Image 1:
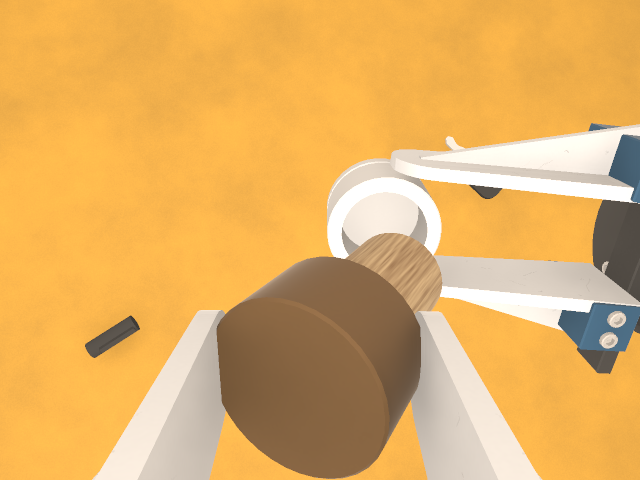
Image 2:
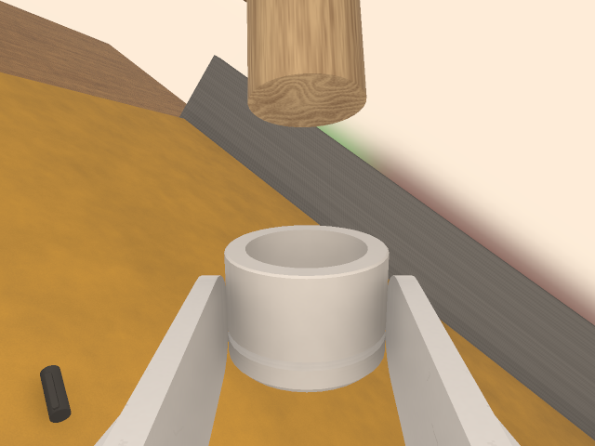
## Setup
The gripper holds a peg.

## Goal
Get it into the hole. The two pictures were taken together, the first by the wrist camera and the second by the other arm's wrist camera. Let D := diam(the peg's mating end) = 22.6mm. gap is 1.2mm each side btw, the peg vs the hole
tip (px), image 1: (396, 277)
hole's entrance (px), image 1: (384, 233)
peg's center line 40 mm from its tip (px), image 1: (318, 363)
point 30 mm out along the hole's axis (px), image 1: (397, 280)
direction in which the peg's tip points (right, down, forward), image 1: [0.46, -0.32, 0.83]
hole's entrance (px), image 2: (306, 246)
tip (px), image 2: (307, 103)
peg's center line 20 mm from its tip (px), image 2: (303, 11)
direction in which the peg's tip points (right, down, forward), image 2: [0.03, 0.98, -0.22]
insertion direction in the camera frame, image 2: [0.00, 0.97, 0.26]
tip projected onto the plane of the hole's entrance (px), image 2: (307, 246)
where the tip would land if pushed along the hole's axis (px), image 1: (383, 232)

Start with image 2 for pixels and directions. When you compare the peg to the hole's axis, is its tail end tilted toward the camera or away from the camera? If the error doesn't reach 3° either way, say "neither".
away

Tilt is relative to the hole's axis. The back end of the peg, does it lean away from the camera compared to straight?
Yes

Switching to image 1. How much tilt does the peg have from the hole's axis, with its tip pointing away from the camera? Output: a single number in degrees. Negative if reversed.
10.0

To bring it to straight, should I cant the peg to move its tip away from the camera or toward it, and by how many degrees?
Tip toward the camera, 10.0°
